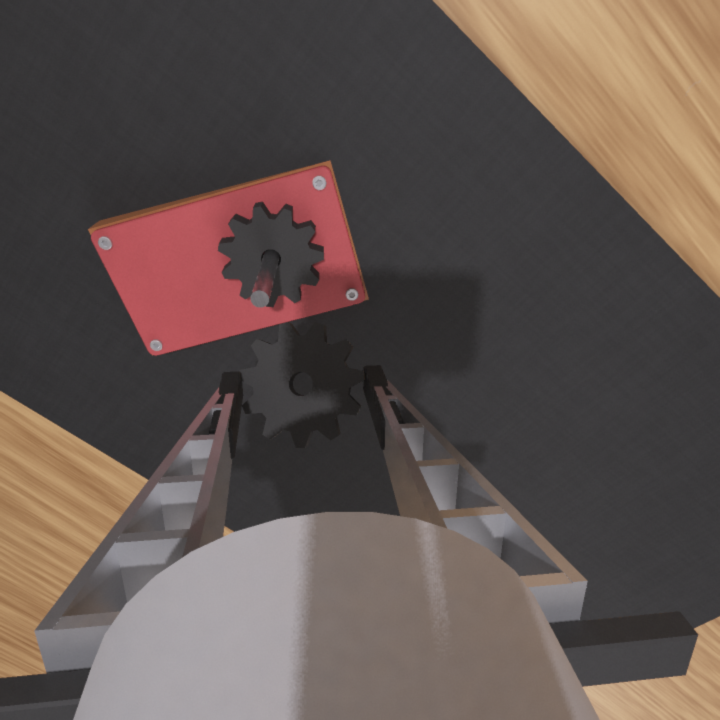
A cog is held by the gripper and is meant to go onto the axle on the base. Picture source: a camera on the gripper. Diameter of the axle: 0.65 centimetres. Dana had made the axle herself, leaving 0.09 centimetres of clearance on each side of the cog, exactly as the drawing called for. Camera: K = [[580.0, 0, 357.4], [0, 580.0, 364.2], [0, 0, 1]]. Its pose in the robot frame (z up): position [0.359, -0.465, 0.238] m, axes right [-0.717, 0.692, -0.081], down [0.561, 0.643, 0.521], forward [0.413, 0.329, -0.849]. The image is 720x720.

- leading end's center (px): [304, 383]
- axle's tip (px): [259, 299]
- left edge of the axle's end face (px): [250, 297]
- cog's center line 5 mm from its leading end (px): [302, 383]
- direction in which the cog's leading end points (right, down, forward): [0.06, 0.01, 1.00]
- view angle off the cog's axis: 9 degrees
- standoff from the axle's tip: 12.8 mm
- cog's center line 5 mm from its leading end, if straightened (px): [303, 391]
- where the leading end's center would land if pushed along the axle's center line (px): [305, 365]
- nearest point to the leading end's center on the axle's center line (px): [255, 314]
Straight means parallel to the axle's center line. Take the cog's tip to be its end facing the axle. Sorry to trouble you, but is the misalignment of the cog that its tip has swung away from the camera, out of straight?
Yes
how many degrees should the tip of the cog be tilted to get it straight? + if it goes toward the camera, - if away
+29°
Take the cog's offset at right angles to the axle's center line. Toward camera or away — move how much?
23.3 mm toward the camera.
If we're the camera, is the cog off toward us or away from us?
away from us
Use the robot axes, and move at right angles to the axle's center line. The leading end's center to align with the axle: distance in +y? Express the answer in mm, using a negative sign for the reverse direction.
-29.8
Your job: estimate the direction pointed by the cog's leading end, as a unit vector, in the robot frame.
[0.37, 0.38, -0.85]
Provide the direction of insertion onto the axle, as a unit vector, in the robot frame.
[0.10, -0.06, -0.99]
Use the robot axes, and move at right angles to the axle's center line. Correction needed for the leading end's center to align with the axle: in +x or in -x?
-x
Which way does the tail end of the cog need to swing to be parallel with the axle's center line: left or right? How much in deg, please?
11 degrees right
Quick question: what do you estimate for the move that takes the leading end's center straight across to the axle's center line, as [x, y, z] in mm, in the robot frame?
[-8.1, -29.8, 0.9]
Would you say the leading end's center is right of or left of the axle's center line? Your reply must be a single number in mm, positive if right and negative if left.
20.3
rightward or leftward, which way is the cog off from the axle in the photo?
rightward
